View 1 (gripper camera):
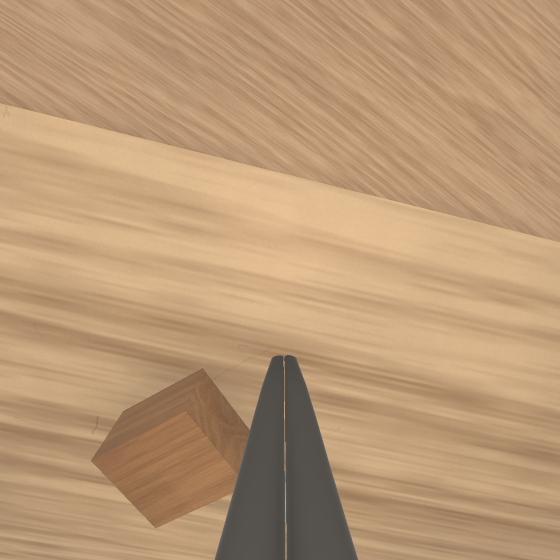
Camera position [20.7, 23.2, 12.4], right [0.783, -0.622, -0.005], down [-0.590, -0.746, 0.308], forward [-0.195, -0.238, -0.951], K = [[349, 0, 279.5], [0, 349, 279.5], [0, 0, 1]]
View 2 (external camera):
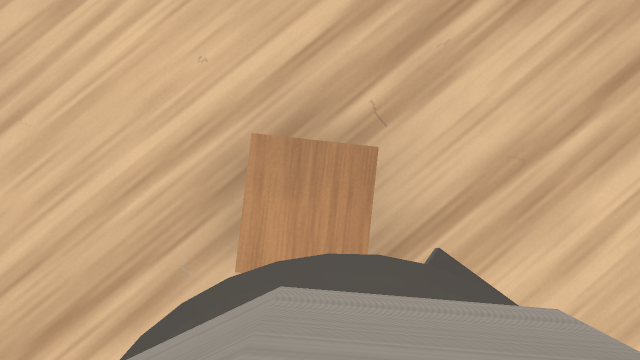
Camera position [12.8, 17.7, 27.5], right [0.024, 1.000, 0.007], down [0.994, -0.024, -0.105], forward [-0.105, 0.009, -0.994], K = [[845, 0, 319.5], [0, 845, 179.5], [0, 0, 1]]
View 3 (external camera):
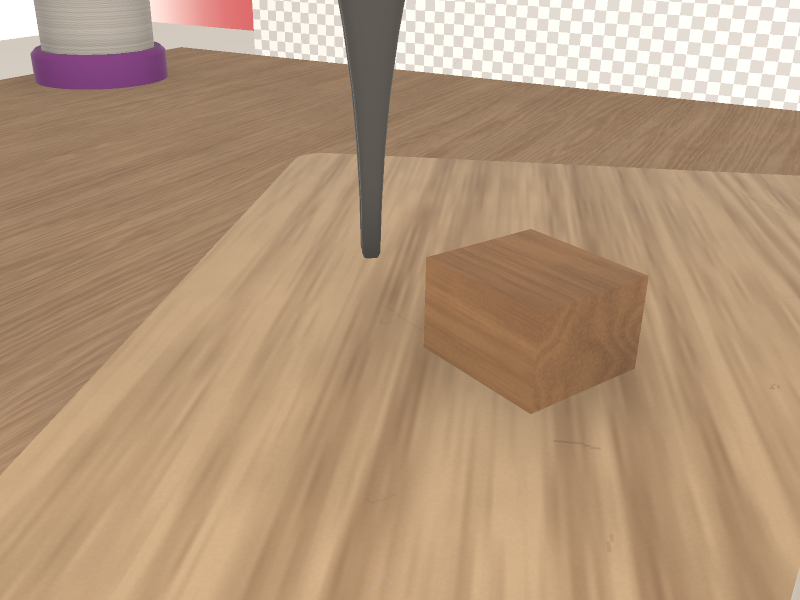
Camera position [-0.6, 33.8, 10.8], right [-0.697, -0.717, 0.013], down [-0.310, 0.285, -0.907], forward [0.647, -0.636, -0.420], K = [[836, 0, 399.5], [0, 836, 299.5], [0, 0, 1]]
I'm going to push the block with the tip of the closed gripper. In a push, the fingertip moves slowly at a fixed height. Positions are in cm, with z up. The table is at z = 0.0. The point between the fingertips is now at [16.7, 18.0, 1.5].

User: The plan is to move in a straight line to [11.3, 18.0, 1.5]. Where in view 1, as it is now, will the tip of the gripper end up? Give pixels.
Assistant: [175, 436]

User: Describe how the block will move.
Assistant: It slides, and turns counterclockwise by about 25° (seen from above).

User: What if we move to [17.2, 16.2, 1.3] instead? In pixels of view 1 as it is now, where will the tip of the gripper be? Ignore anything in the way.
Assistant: [326, 385]

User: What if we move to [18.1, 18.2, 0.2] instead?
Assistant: [309, 321]
